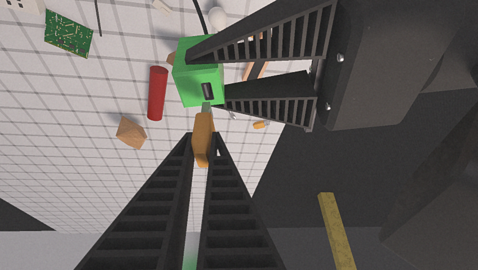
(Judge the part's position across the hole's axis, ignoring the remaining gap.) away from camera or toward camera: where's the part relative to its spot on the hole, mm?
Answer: away from camera, 4.7 mm

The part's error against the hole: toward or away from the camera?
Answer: Away

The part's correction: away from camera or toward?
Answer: Toward the camera.

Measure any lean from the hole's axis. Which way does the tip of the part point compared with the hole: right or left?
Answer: Right

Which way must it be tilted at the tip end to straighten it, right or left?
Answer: left
